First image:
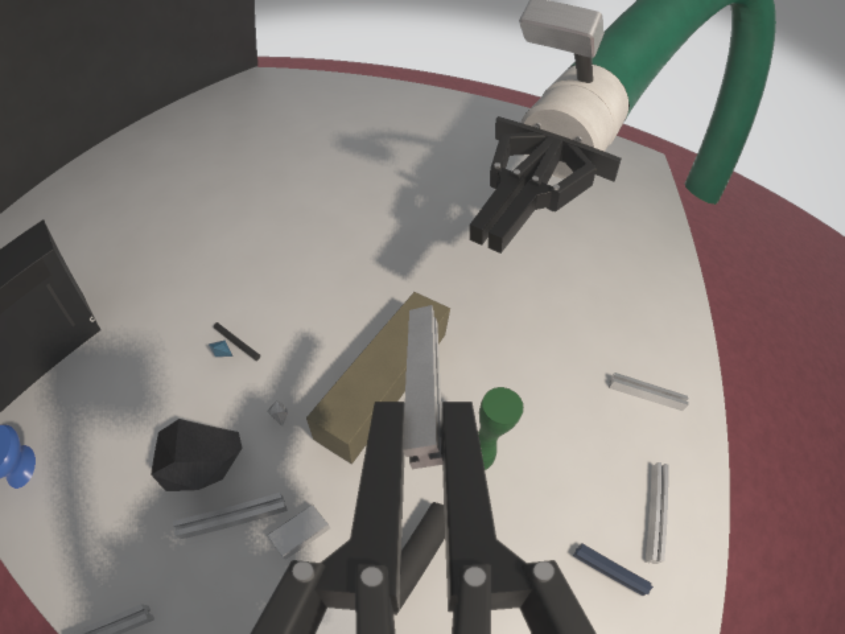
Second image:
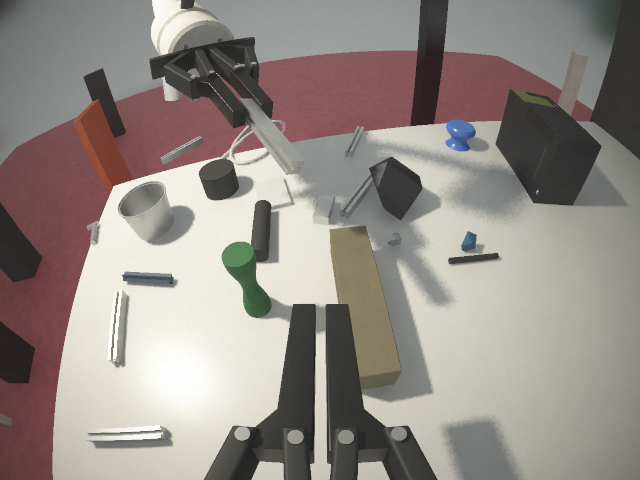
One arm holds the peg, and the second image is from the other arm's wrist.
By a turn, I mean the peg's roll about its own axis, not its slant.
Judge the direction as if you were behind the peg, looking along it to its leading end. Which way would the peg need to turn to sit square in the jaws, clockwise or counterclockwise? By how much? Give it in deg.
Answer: 15° clockwise
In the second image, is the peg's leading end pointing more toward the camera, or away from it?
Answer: Toward
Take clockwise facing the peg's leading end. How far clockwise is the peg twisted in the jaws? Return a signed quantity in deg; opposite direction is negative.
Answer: 15
